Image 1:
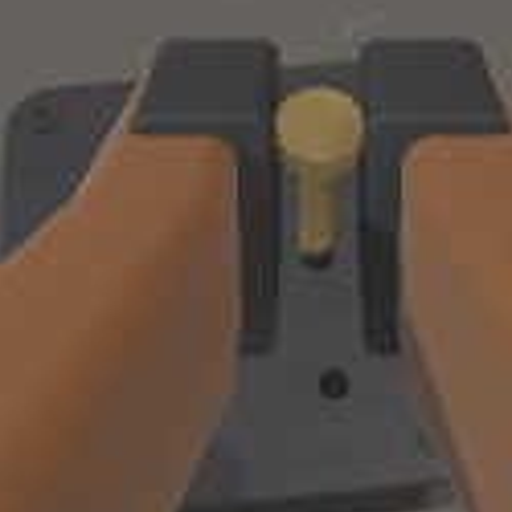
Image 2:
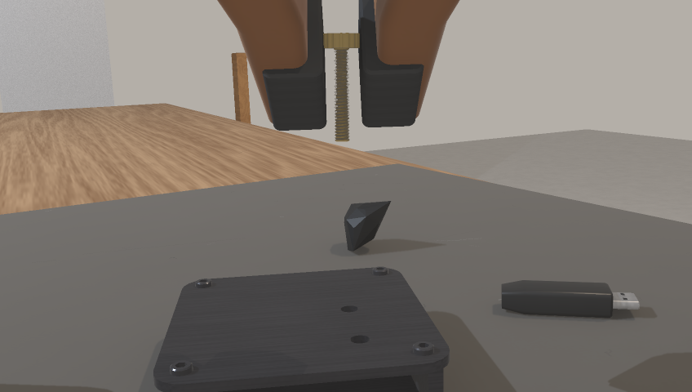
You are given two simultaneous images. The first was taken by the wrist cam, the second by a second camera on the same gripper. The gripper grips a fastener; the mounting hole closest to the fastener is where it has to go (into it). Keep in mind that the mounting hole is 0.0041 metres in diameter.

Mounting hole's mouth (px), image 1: x=333, y=383
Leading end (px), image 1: x=313, y=241
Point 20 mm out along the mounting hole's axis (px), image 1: x=335, y=320
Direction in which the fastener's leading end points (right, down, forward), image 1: [-0.03, 0.57, 0.82]
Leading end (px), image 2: x=342, y=141
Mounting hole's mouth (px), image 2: x=359, y=339
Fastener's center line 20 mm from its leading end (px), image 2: x=341, y=35
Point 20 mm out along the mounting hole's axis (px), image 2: x=357, y=246
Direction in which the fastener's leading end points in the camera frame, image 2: [0.01, 0.98, 0.20]
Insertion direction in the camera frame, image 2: [0.03, 0.98, 0.20]
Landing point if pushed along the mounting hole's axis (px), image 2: x=349, y=342
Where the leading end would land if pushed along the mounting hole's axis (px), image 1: x=315, y=394
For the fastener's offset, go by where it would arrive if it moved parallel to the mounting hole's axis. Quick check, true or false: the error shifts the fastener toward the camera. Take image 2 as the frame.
True
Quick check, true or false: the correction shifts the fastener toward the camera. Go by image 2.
False
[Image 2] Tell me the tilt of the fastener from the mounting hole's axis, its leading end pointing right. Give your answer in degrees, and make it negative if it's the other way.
-2
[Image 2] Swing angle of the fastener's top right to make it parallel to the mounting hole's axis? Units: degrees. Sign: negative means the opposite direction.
-2
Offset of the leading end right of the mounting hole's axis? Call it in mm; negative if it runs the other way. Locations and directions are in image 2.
-2.3
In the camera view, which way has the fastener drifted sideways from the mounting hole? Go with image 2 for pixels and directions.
To the left
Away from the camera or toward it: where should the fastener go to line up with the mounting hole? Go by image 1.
Away from it
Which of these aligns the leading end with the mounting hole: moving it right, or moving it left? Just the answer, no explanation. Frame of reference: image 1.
Right
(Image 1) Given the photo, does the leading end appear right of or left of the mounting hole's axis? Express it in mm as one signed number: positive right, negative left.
-2.3
